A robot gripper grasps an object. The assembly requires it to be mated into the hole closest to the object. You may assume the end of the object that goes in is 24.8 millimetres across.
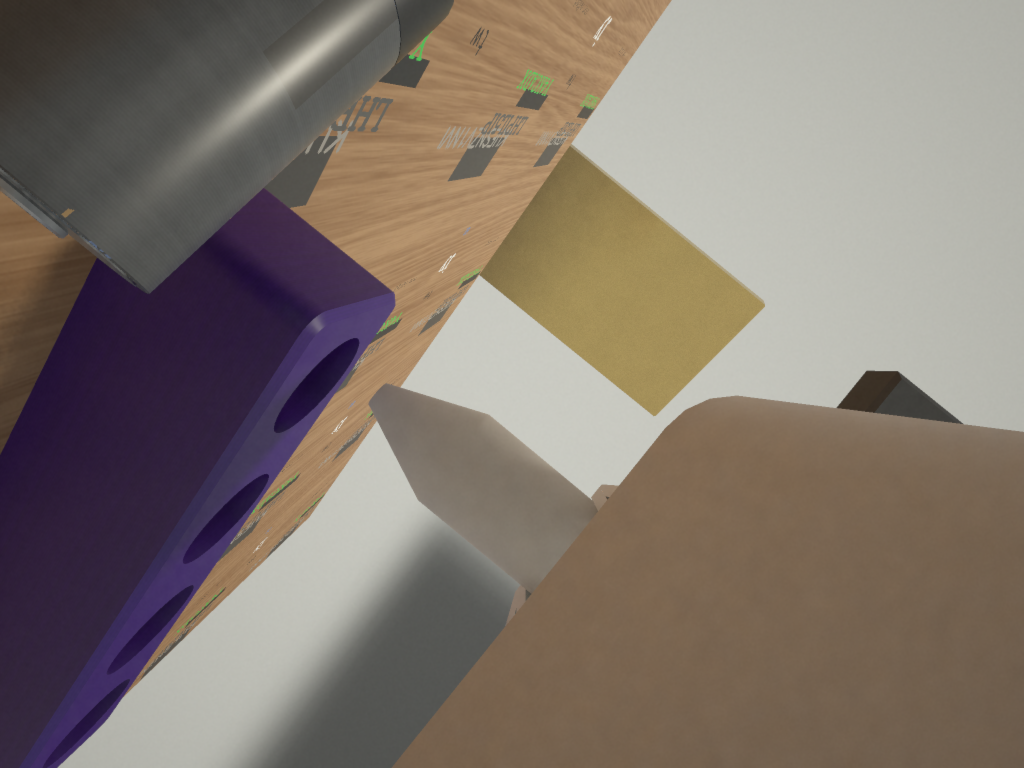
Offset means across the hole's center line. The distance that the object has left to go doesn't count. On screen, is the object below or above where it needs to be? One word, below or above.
above
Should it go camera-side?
No.
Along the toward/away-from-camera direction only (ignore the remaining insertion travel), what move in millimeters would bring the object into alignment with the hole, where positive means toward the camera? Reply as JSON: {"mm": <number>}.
{"mm": -3}
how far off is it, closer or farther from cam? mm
closer, 3 mm
